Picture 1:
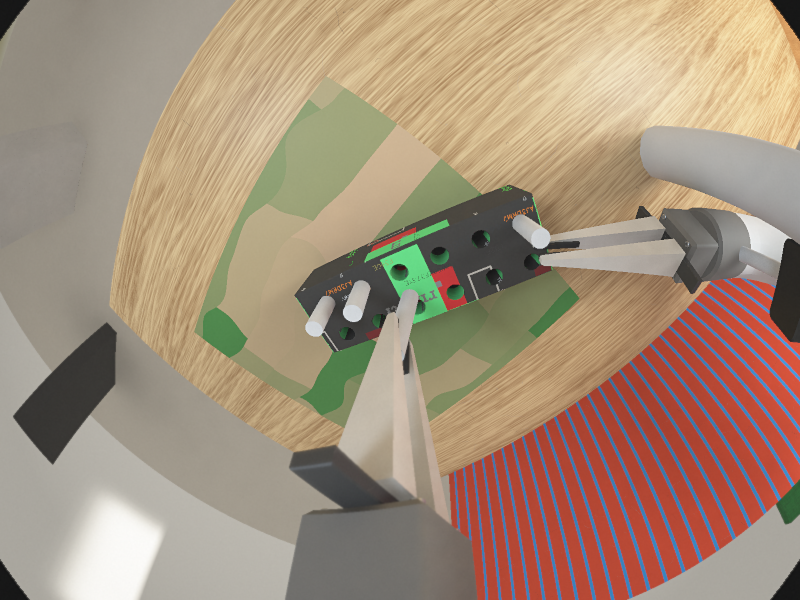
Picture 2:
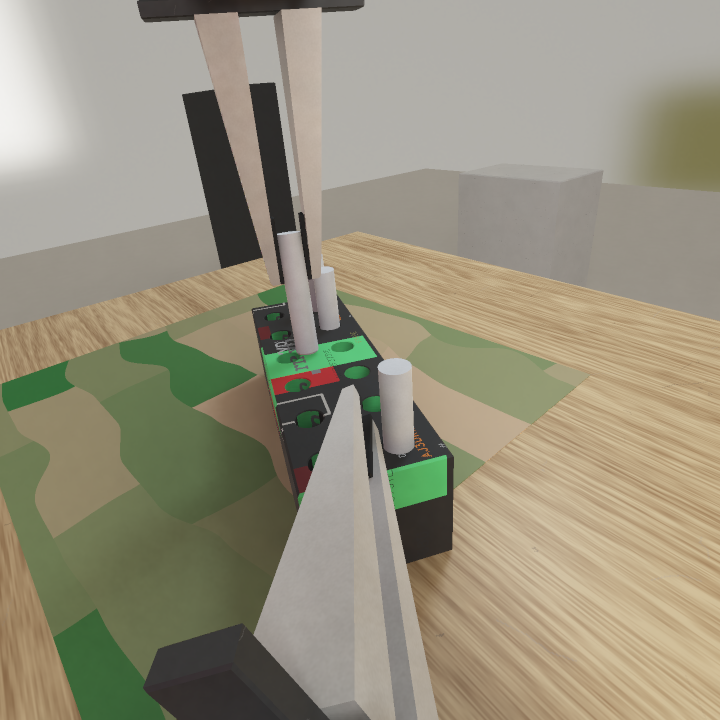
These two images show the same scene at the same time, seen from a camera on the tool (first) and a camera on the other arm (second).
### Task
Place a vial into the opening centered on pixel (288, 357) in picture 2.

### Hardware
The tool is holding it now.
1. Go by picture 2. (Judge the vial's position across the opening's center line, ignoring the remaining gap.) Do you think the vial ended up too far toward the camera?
No
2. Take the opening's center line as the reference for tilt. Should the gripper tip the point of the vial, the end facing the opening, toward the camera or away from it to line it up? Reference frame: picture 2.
Away from it
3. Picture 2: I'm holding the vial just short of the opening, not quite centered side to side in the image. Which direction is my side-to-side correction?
Leftward.
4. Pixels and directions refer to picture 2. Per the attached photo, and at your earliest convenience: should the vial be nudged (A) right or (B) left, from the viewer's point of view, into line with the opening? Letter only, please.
B
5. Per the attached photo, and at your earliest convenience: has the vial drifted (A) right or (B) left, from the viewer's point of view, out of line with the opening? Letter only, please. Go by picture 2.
A
